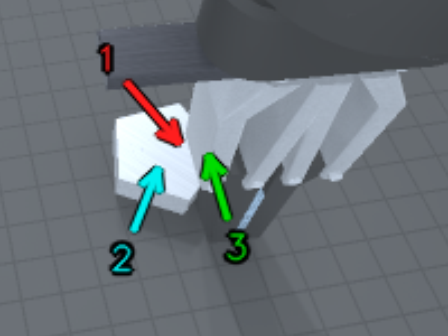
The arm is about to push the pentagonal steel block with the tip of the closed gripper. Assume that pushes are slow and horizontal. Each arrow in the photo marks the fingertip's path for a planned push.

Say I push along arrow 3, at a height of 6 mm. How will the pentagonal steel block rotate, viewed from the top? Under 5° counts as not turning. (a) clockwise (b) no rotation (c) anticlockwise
c
